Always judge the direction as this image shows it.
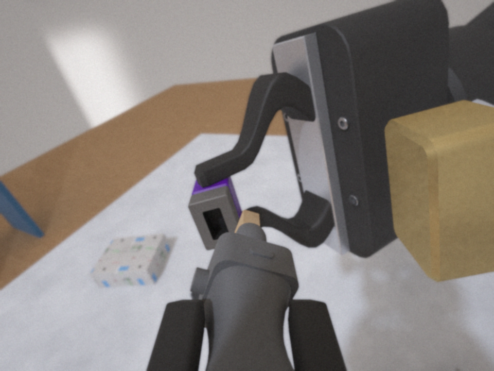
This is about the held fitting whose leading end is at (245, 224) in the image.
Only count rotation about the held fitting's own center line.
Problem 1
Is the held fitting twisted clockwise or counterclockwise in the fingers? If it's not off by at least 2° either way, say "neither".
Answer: clockwise
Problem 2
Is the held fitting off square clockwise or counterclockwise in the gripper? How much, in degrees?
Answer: clockwise, 19.1°
